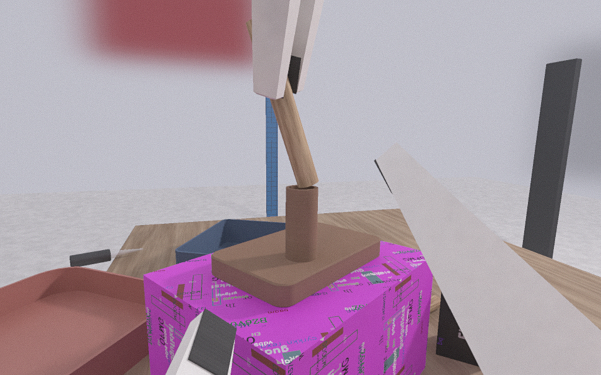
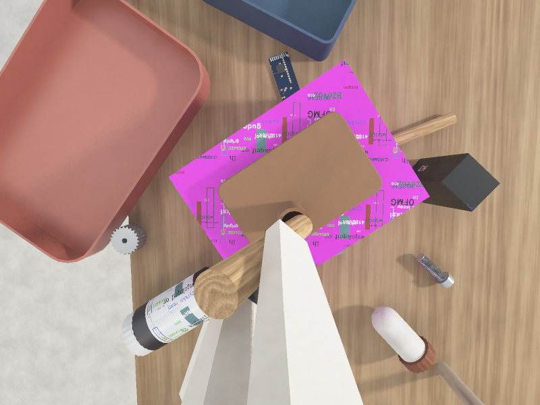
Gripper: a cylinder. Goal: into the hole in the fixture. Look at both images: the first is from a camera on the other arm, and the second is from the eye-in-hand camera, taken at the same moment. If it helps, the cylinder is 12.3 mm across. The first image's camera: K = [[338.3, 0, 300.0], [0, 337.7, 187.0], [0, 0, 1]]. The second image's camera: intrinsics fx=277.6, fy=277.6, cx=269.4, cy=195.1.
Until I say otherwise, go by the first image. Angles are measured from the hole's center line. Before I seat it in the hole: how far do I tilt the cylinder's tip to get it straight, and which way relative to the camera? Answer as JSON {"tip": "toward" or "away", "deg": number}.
{"tip": "toward", "deg": 7}
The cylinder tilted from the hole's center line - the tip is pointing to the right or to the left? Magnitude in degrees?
17° right
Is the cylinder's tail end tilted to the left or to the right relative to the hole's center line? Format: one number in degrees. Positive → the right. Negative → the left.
-17
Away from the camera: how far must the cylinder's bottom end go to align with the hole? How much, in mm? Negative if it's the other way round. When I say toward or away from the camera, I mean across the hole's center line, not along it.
-1
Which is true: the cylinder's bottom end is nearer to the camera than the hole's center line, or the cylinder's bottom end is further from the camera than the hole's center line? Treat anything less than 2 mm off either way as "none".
none
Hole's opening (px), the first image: (302, 187)
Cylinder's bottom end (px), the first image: (308, 183)
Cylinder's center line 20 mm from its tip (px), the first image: (297, 149)
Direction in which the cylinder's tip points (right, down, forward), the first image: [0.29, 0.92, 0.27]
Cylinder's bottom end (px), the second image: (301, 226)
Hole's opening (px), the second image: (294, 224)
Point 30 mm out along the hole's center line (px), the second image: (298, 236)
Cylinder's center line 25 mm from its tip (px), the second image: (288, 236)
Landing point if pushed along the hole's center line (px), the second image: (300, 225)
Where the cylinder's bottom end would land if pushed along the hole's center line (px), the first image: (308, 187)
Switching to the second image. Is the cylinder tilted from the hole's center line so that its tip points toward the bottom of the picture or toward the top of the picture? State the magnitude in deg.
1° up
